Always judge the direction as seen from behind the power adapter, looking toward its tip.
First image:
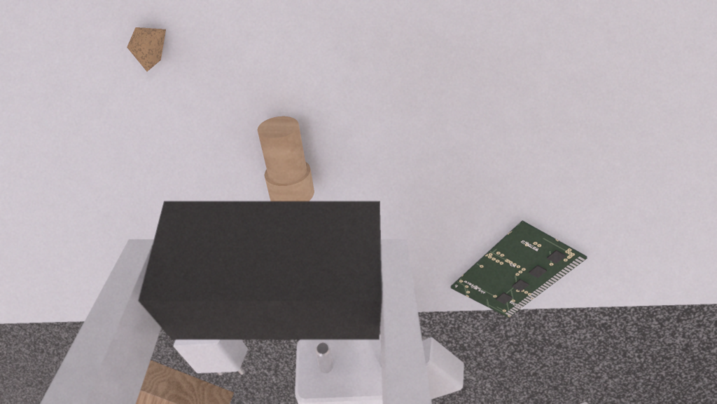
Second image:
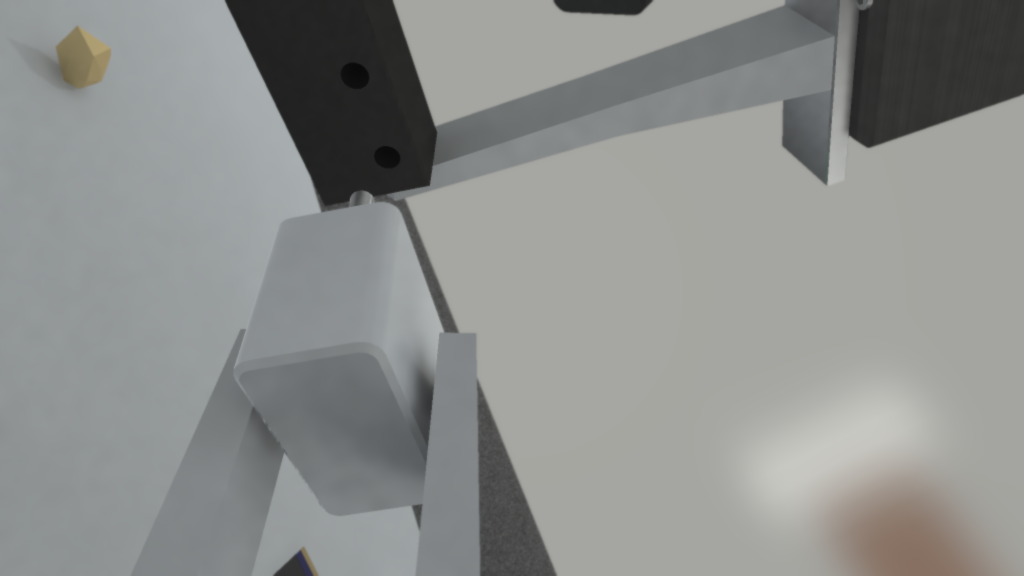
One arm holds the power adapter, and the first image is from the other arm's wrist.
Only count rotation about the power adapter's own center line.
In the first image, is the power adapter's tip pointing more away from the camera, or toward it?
toward
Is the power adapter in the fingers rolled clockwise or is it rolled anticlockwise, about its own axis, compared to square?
anticlockwise
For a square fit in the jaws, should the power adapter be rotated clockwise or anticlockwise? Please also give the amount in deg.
12 degrees clockwise
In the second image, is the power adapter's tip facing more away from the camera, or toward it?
away
